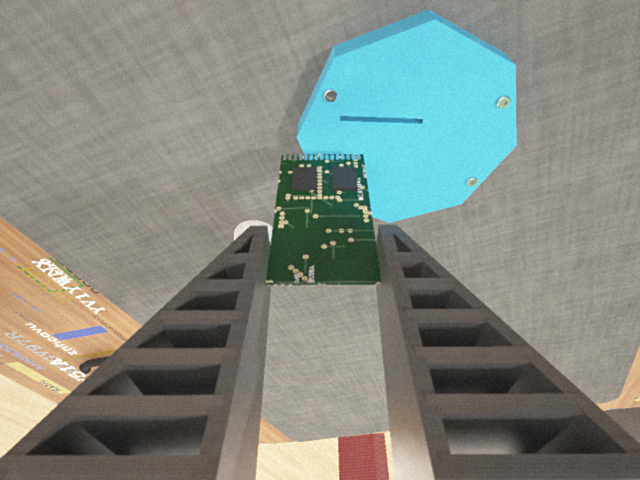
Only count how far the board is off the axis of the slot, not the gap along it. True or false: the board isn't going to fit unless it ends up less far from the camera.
True
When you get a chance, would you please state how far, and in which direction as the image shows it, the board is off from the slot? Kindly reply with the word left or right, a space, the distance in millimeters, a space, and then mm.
left 23.8 mm
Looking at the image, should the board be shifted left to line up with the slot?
No
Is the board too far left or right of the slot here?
left
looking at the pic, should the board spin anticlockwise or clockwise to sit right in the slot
clockwise
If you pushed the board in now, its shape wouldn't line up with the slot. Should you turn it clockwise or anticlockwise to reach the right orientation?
Turn it clockwise.
